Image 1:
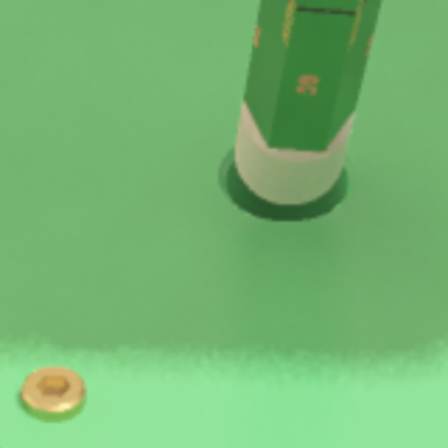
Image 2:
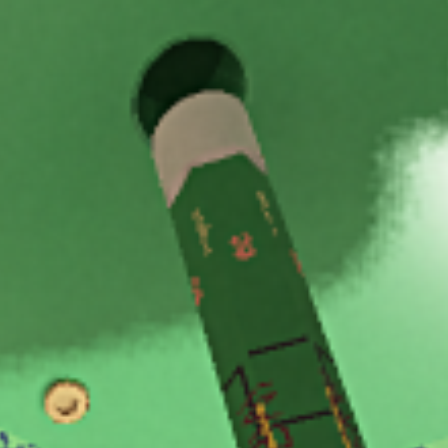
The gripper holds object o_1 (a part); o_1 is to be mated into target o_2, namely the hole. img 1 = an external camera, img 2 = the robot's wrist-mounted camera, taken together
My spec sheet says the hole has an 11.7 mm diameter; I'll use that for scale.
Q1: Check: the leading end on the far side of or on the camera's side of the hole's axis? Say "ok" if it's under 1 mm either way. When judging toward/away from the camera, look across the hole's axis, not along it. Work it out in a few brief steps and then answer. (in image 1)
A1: Leading end at x=288, y=158, hole at x=287, y=175
Gap along the axis ≈ 4.2 mm
Pushed straight in, it lands at x=286, y=193
Its miss has a component of 18.0 px towards the camera
Scale that way ≈ 7.03 px/mm
Offset = 18.0 / 7.03 = 2.6 mm
Answer: camera's side

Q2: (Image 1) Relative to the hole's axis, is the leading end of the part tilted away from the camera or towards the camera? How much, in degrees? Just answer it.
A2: 26° away

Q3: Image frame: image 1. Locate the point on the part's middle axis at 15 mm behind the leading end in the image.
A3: x=303, y=85

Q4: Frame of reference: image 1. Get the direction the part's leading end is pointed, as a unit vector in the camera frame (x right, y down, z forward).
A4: [0.00, 0.17, 0.99]

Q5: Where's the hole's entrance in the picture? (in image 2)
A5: x=191, y=97

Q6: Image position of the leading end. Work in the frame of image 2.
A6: x=197, y=129

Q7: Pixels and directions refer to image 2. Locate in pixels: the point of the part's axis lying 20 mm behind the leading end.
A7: x=236, y=251

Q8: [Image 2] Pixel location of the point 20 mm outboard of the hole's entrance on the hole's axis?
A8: x=204, y=135

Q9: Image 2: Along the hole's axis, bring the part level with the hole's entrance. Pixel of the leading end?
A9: x=194, y=121
